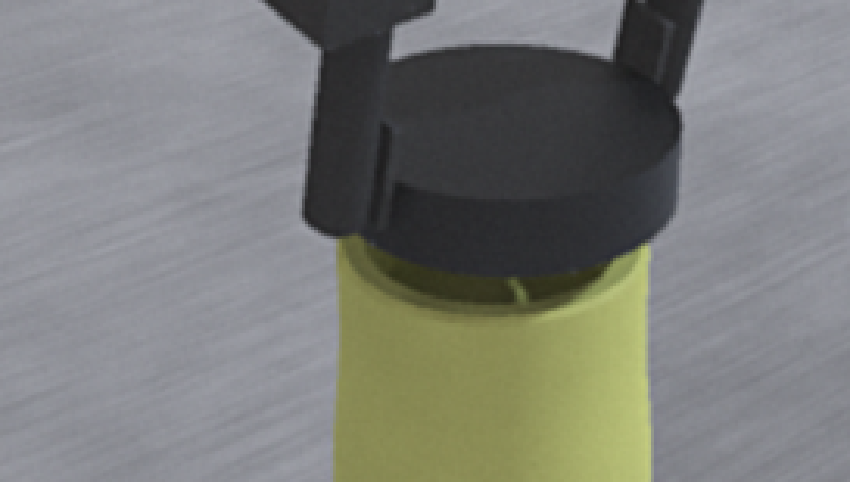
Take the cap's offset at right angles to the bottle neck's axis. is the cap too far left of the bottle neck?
no
